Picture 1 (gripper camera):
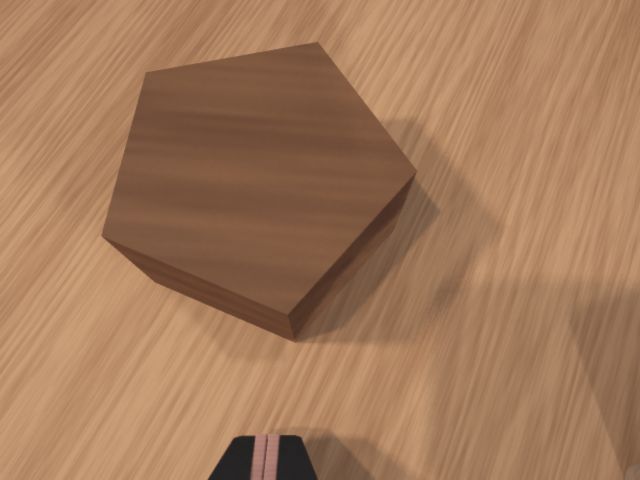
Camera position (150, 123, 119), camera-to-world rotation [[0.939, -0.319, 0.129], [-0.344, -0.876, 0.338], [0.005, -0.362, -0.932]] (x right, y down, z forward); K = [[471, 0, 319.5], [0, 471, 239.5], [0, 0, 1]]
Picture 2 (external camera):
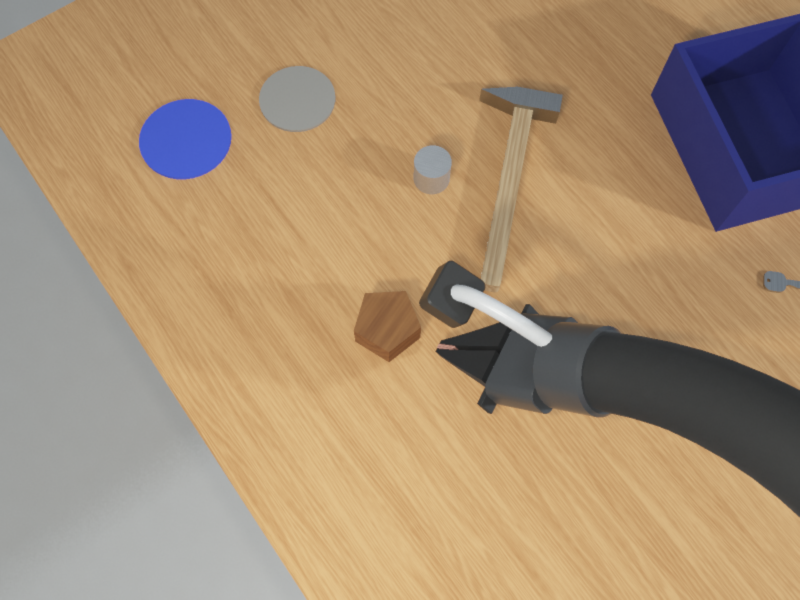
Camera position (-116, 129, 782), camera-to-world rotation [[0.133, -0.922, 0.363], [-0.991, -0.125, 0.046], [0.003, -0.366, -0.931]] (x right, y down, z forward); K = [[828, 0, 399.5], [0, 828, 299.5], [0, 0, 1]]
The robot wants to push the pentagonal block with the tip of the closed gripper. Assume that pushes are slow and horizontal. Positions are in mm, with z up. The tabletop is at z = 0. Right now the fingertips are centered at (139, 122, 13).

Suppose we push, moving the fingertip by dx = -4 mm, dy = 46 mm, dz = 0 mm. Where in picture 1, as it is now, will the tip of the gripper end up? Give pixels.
(193, 254)

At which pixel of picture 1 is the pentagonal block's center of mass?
(263, 193)

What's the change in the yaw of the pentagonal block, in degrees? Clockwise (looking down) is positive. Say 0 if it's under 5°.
17
